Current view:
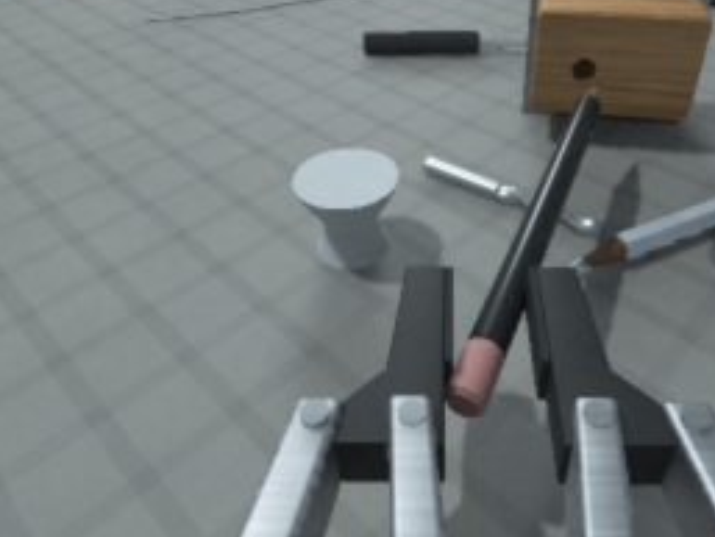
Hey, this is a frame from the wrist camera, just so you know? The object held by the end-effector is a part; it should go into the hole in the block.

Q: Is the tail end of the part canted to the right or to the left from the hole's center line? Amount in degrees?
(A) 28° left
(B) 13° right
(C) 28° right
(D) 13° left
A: D

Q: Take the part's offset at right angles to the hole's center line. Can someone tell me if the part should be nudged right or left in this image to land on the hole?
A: It should be nudged left.

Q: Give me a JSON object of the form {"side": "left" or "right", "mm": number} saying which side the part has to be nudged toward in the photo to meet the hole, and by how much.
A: {"side": "left", "mm": 4}
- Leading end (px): (598, 83)
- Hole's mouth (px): (583, 70)
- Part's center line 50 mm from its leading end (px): (565, 161)
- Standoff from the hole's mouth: 9 mm
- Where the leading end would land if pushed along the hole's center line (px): (597, 70)
